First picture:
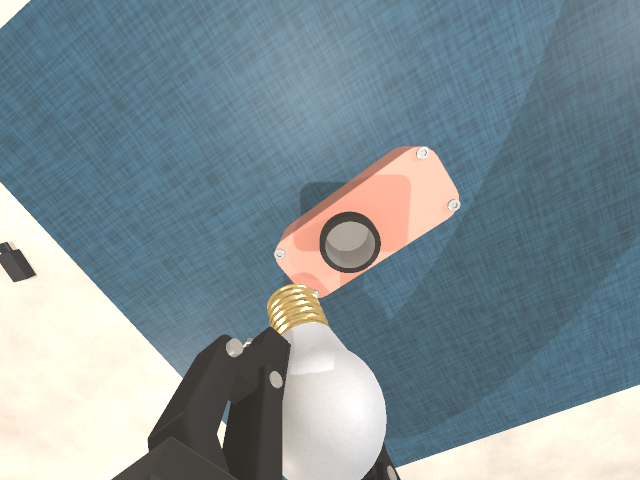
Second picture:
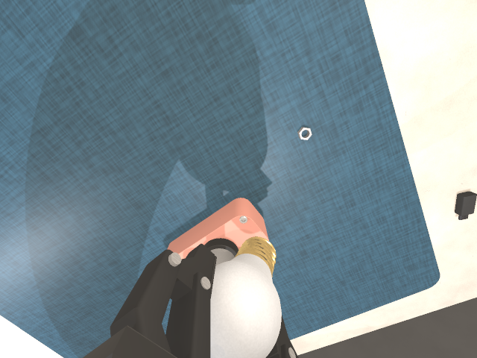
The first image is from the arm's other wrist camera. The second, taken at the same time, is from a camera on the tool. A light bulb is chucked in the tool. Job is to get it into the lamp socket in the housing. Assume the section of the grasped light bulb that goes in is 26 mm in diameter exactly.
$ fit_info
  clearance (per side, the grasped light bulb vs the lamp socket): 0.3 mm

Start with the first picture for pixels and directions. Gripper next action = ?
Swing the light bulb's back end 19° left and 12° to the near side, pivoting on its leading end. Shift the light bulb 28.9 mm right and 25.2 mm to the near side. Then push it straight in.
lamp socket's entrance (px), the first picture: (350, 245)
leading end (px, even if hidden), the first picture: (291, 302)
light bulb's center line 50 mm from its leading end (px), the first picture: (320, 400)
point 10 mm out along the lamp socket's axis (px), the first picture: (351, 252)
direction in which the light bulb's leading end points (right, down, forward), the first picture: [-0.29, -0.50, 0.82]
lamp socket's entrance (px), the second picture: (219, 261)
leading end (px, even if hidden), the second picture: (258, 252)
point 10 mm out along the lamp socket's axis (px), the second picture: (218, 270)
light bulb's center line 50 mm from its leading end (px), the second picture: (237, 304)
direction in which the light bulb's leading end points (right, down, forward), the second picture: [0.30, -0.14, 0.94]
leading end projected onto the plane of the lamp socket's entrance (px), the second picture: (256, 236)
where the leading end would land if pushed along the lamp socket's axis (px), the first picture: (295, 285)
